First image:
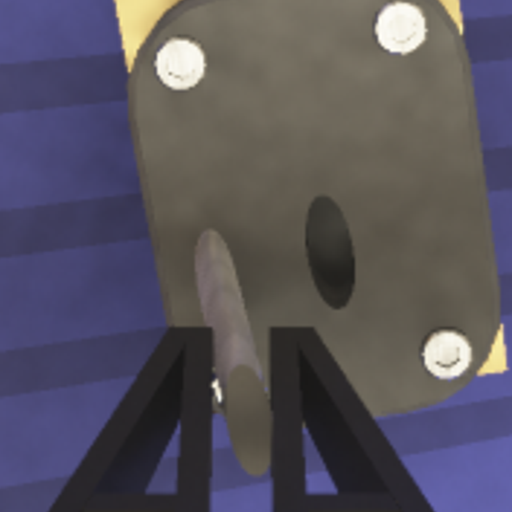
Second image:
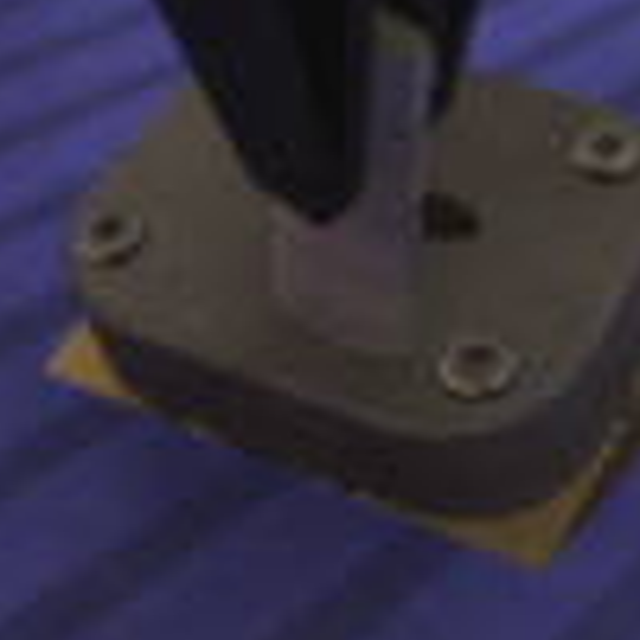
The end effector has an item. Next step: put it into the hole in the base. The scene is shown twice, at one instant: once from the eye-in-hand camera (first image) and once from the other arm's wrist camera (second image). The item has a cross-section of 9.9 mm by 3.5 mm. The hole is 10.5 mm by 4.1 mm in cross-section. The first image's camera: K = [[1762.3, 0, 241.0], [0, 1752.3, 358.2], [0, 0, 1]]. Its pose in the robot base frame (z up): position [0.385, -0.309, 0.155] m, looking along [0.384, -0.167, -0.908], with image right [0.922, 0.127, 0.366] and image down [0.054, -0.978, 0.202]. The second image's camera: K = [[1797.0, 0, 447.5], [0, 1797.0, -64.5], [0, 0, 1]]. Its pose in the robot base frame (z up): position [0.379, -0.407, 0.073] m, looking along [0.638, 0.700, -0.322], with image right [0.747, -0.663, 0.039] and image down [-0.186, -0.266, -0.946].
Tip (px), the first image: [216, 280]
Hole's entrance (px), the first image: [330, 252]
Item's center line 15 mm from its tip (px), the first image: [234, 357]
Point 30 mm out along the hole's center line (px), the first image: [334, 348]
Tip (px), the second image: [340, 315]
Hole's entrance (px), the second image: [413, 210]
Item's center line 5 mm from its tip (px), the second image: [342, 264]
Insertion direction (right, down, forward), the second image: [0.17, 0.76, 0.63]
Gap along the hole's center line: 1.2 mm
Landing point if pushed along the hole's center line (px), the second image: [344, 327]
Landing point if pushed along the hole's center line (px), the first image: [217, 277]
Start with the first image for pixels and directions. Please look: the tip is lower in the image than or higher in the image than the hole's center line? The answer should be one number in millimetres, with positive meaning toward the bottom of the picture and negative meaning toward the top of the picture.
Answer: 2.3
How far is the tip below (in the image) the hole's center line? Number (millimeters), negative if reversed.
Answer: 2.3
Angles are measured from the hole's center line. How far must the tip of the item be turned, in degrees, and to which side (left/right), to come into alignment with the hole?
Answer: 8 degrees, right
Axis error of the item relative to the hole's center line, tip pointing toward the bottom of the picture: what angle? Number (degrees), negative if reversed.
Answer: -10
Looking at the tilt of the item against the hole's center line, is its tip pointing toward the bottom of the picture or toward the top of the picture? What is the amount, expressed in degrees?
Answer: 10 degrees up
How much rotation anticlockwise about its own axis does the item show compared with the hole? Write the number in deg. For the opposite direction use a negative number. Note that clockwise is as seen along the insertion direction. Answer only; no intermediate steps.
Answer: -1
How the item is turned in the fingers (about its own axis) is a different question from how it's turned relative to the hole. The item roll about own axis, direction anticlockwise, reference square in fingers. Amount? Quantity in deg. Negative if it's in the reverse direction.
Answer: 8
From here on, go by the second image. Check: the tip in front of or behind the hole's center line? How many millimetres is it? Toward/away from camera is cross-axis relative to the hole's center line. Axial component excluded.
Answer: 7.9 mm in front
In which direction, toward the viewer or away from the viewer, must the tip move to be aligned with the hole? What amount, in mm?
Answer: 7.9 mm away
